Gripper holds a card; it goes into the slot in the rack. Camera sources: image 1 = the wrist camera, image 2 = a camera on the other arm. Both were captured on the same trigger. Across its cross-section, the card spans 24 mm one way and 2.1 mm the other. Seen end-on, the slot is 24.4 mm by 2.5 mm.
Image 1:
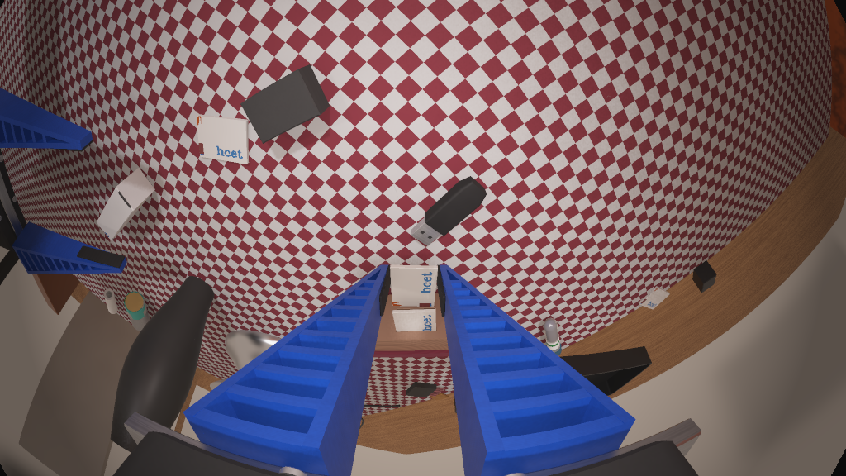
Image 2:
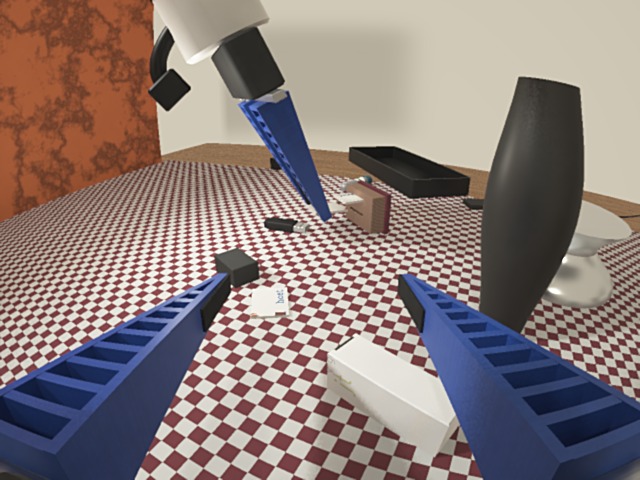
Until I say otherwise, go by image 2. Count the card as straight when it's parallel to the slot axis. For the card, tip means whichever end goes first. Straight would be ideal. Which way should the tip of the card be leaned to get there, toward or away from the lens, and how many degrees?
Away from the lens, 4.4°

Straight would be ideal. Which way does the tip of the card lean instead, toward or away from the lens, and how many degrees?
Toward the lens, 4.4°

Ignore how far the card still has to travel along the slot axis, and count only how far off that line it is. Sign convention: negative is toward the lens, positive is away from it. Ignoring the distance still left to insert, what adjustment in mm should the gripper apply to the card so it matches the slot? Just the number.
4

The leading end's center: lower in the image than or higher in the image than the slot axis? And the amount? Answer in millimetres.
higher, 7 mm

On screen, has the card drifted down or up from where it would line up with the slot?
Up

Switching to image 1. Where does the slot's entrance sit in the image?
(416, 309)

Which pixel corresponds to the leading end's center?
(413, 305)

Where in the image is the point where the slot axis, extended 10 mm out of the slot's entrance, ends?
(415, 300)

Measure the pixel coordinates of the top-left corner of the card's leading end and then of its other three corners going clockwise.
(392, 303), (433, 303), (433, 306), (392, 305)

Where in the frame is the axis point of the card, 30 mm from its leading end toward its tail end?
(414, 269)

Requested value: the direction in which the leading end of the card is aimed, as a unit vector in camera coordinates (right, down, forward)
[-0.03, 0.77, 0.64]

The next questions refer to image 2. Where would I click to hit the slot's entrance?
(356, 211)

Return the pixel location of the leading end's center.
(342, 206)

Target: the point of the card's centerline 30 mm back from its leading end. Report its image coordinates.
(313, 209)

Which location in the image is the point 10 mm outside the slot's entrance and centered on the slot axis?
(347, 212)

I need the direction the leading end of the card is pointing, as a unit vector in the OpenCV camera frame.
[0.94, -0.14, 0.31]

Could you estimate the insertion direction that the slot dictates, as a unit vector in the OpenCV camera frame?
[0.91, -0.17, 0.38]

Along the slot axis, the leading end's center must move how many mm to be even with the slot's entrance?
15 mm

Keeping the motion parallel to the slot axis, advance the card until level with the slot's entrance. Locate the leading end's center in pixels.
(356, 204)

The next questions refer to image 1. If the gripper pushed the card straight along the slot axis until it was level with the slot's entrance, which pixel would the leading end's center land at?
(414, 319)
